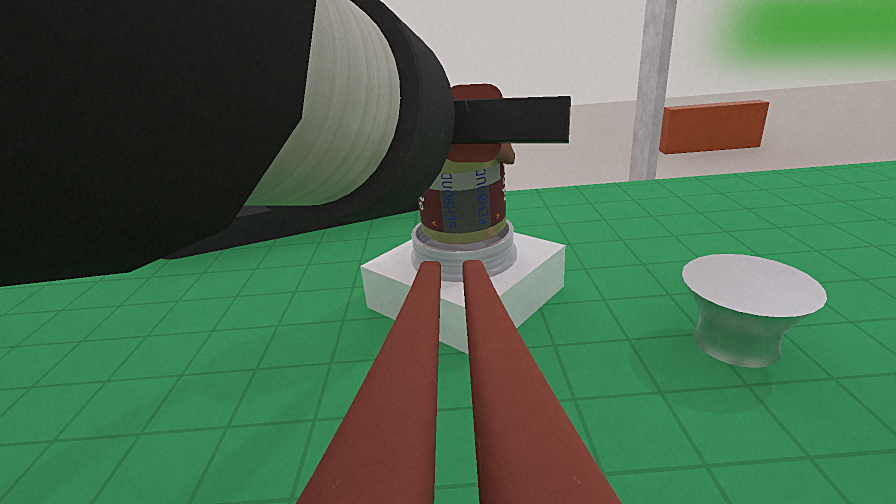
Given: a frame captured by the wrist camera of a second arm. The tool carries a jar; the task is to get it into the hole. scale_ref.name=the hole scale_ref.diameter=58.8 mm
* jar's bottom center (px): (464,226)
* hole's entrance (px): (462,229)
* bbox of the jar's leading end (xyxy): [425, 210, 503, 244]
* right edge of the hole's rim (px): (508,226)
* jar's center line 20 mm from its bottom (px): (461,195)
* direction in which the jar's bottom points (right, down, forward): [0.09, 0.88, 0.47]
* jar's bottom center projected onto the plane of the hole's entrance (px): (464,233)
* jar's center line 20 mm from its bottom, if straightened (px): (462,195)

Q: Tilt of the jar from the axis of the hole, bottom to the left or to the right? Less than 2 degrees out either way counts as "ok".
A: ok

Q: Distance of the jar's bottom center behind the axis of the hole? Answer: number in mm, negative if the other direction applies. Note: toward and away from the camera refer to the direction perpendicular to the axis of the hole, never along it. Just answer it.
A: -7.3

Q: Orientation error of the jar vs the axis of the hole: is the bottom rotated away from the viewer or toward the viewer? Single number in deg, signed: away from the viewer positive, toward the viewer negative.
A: 2

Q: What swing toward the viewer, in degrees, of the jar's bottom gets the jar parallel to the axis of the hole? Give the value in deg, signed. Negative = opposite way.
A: 2
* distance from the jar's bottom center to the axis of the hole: 7.4 mm
